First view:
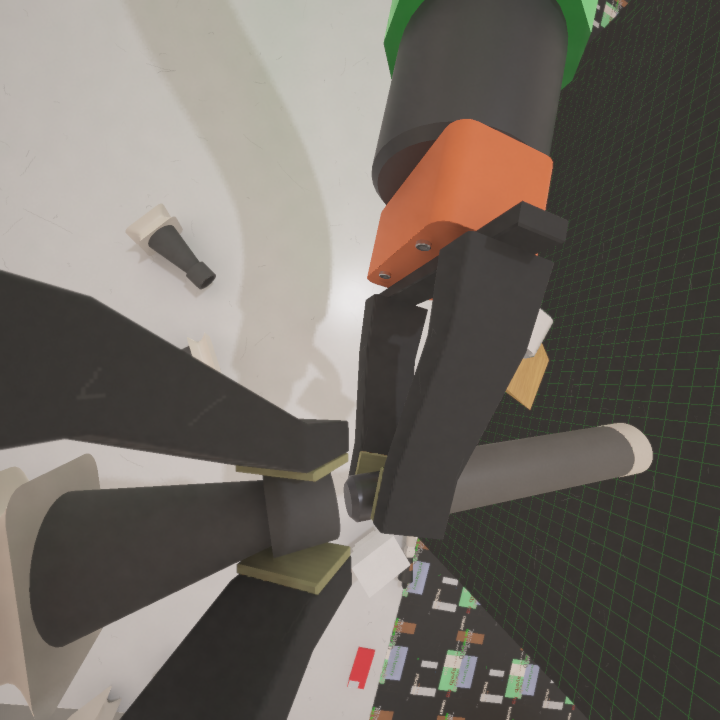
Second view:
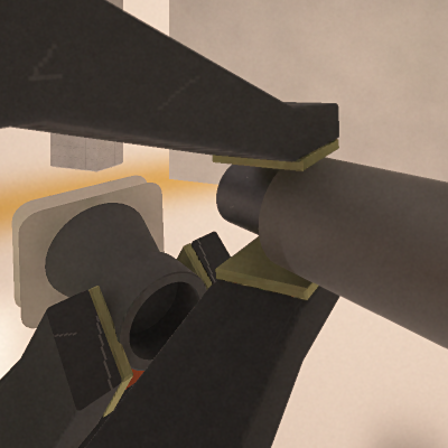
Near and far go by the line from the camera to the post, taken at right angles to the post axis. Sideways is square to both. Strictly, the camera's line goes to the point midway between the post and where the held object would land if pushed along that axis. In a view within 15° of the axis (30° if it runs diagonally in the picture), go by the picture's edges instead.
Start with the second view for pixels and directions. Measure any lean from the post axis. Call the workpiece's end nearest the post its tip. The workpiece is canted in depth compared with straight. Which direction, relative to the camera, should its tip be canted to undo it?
Away from the camera

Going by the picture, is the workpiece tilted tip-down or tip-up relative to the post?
tip-down

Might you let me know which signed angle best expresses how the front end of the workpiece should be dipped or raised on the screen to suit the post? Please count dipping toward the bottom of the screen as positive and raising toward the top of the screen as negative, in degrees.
-2°

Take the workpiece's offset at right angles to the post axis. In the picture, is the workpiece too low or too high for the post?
It's too low in the picture.
